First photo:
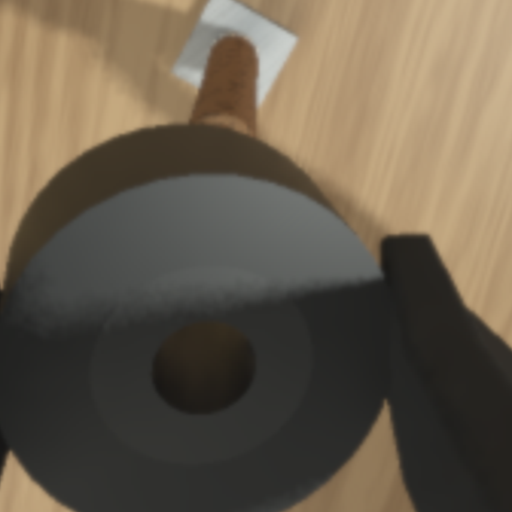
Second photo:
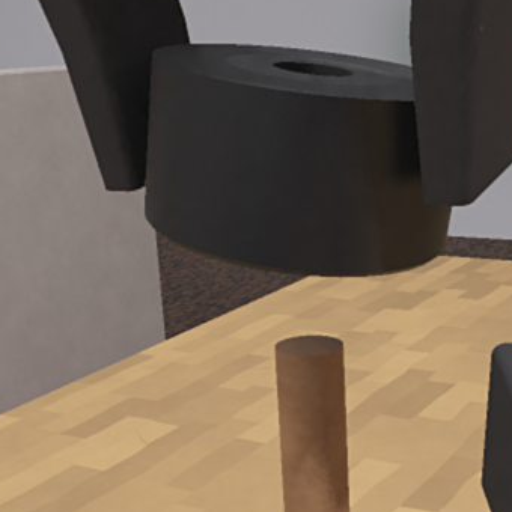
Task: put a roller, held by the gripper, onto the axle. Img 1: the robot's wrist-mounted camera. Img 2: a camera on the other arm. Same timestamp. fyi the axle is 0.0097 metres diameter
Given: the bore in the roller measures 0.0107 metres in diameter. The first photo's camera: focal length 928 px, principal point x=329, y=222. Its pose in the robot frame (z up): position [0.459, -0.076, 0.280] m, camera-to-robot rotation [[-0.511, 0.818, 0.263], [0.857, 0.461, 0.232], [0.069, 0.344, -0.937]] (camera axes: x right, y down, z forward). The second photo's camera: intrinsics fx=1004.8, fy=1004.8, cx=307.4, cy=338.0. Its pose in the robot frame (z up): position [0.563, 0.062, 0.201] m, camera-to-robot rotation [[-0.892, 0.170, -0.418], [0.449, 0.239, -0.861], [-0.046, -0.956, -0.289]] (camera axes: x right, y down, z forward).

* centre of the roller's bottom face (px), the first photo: x=182, y=285
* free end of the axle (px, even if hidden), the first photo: x=205, y=243
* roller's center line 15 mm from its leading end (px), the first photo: x=197, y=340
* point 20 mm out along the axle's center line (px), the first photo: x=196, y=305
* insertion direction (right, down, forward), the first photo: [-0.07, -0.34, 0.94]
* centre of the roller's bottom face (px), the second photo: x=295, y=227
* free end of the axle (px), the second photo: x=308, y=345
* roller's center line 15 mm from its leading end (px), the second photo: x=307, y=118
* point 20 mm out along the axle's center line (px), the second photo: x=302, y=203
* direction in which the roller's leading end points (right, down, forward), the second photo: [-0.11, 0.92, 0.38]
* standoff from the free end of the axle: 16.4 mm
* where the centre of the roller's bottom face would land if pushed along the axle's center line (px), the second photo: x=301, y=341
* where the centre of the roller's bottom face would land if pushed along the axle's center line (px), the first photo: x=191, y=237

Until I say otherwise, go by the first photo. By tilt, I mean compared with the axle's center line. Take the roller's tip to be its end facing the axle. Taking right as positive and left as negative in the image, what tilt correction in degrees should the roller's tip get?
10°

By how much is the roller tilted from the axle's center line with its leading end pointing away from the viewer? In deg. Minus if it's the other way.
+2

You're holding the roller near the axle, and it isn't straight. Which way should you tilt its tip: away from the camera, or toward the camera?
toward

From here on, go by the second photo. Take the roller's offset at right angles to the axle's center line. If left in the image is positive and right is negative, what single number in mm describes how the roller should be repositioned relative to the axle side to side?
-1.1 mm

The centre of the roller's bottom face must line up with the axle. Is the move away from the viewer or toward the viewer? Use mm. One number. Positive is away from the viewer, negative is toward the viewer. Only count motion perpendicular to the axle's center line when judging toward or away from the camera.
-1.8

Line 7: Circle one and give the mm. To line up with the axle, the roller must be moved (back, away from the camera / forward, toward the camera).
Forward, toward the camera, 1.8 mm
